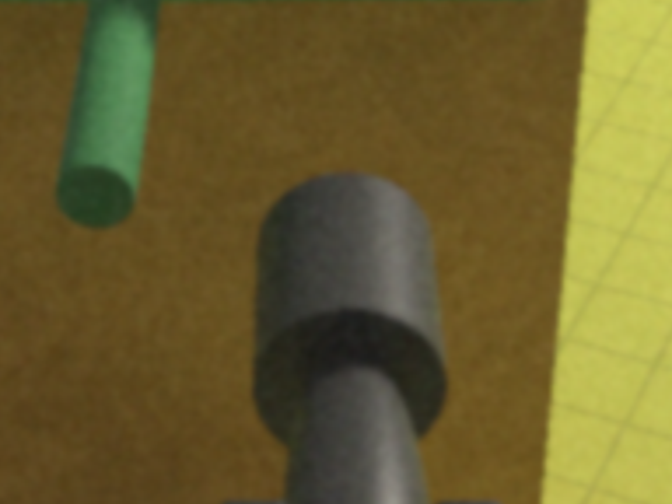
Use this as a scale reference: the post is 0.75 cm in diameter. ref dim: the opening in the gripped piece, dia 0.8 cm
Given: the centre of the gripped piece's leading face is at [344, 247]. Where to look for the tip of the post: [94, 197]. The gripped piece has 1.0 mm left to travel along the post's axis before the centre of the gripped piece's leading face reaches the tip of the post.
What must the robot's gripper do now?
Swing the gripped piece's back end 6° further from the camera, pivoting on its leading end. Shift the gripped piece 23 mm to the left and 3 mm nearer to the camera. Then slide it straight on.

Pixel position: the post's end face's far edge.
[94, 229]

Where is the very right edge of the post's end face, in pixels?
[135, 200]

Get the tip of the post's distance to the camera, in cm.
17.4 cm

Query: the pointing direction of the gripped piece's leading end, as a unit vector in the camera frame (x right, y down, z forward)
[-0.03, -0.60, 0.80]

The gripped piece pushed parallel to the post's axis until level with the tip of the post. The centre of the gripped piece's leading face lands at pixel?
[344, 241]
